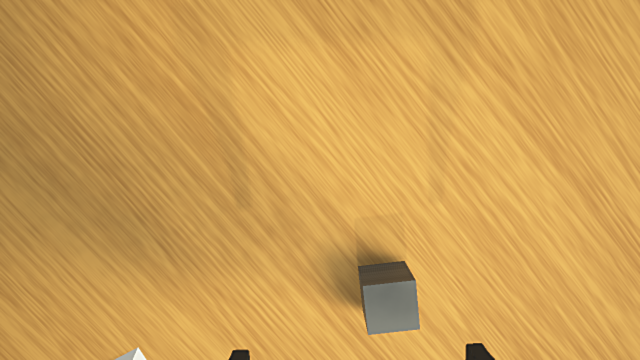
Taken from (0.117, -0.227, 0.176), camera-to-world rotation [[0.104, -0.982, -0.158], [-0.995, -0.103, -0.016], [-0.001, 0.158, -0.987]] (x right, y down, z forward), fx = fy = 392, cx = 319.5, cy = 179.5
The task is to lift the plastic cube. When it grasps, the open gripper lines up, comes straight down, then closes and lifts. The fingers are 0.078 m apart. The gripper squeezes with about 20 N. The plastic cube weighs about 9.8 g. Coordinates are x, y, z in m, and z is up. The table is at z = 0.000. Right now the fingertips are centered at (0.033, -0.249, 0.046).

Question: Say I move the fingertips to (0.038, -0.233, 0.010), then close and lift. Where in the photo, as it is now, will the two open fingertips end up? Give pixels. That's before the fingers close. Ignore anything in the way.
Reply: (229, 298) and (402, 293)

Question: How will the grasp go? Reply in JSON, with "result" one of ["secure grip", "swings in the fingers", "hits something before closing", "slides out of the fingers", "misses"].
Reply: {"result": "hits something before closing"}

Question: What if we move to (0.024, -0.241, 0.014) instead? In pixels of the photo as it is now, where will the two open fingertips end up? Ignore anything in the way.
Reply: (243, 332) and (417, 327)

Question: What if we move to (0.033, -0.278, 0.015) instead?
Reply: (326, 321) and (503, 316)

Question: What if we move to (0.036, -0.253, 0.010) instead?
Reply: (273, 305) and (446, 300)

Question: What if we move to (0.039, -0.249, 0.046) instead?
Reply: (251, 343) and (467, 337)
